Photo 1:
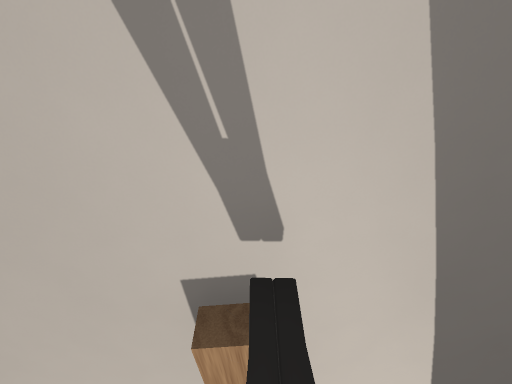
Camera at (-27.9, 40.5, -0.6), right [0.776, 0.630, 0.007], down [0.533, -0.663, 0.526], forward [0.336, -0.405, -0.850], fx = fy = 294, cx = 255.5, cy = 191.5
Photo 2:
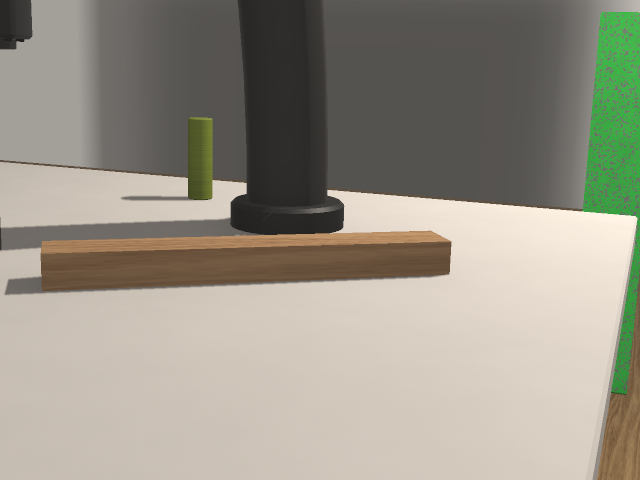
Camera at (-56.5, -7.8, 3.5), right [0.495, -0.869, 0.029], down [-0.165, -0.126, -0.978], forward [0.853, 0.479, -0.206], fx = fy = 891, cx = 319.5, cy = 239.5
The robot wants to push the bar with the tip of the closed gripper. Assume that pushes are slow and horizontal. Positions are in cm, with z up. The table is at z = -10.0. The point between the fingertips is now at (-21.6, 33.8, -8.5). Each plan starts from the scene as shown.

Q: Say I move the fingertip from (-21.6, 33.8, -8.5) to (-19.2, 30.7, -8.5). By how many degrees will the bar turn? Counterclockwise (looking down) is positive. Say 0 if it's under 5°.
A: 0

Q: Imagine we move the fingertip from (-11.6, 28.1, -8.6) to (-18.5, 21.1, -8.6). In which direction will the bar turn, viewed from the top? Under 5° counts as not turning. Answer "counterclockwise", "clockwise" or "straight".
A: counterclockwise

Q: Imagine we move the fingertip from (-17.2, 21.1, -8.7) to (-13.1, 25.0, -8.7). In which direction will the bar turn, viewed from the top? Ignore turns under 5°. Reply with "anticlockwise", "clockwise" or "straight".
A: clockwise

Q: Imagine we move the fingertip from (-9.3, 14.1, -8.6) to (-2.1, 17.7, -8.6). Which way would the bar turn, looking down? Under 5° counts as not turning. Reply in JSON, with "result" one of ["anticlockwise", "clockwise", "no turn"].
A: {"result": "anticlockwise"}

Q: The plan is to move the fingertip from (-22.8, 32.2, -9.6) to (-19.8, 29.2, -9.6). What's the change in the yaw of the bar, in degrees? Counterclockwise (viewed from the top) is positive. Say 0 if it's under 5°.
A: 0

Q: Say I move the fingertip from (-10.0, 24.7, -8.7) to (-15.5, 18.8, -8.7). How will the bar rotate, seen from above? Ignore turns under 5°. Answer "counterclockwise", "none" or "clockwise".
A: counterclockwise
